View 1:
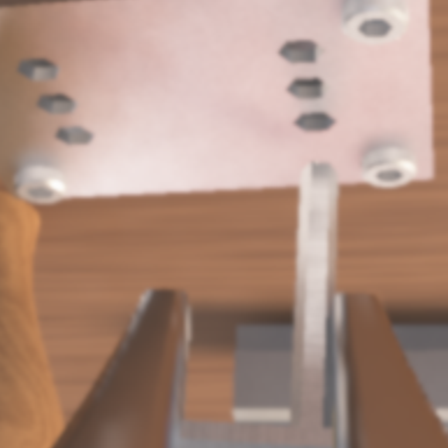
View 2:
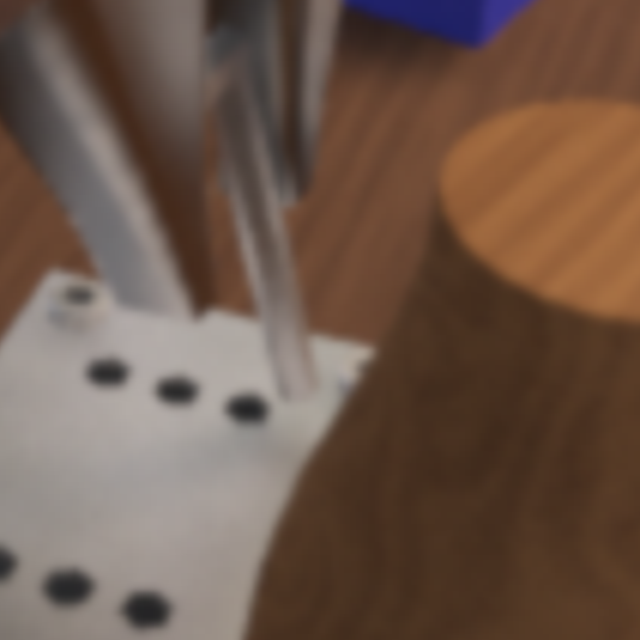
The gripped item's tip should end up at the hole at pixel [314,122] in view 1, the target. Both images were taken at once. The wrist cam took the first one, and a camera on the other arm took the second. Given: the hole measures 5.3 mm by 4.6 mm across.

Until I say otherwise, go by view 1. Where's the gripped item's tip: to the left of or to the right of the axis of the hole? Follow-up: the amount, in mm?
right, 1 mm
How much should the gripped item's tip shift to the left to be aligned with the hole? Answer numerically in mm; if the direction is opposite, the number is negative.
1
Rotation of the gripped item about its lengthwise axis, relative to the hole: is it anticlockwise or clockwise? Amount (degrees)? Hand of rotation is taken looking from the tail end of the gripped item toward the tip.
Unclear from this view: somewhere between 20° clockwise and 10° anticlockwise. I'd look again from closer, or from another side.
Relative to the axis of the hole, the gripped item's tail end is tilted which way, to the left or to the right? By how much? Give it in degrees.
left, 2°
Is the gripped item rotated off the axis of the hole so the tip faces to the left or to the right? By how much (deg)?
right, 2°
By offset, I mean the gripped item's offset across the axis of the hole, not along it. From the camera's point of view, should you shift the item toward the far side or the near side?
The near side
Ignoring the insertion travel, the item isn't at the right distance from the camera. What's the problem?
It's too far from the camera.
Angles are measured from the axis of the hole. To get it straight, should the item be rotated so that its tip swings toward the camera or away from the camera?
Toward the camera
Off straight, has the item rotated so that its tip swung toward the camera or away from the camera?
Away from the camera
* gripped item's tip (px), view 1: [319, 170]
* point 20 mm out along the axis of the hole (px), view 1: [315, 280]
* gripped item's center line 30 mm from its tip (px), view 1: [312, 383]
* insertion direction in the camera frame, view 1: [0.02, -0.89, 0.46]
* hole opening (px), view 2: [247, 408]
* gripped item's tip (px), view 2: [299, 392]
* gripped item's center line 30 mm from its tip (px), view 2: [238, 131]
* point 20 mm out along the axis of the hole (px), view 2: [258, 249]
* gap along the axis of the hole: 4 mm
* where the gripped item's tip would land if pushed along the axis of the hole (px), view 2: [297, 420]
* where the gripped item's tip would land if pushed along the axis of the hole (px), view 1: [319, 143]
